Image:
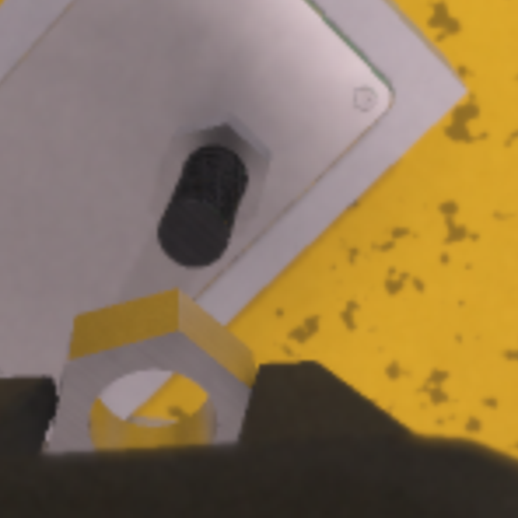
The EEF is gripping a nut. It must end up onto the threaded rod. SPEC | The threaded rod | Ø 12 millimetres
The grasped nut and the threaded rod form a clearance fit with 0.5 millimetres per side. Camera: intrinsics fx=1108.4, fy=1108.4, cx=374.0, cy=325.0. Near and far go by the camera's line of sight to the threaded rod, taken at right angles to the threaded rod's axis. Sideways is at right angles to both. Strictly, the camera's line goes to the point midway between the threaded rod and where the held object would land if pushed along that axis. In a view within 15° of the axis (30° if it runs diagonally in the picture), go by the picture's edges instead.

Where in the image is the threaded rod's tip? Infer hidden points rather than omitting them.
(193, 235)
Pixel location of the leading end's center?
(154, 376)
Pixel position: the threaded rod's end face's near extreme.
(204, 203)
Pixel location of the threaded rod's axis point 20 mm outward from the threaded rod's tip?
(178, 276)
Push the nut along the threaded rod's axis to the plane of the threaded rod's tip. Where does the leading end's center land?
(209, 213)
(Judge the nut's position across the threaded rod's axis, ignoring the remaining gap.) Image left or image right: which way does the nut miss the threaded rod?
Image right
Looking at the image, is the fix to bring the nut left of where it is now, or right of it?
The fix is to bring it left.
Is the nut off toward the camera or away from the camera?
toward the camera
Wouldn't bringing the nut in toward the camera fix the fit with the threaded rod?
No
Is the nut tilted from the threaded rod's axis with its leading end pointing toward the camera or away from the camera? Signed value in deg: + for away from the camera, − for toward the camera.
-2
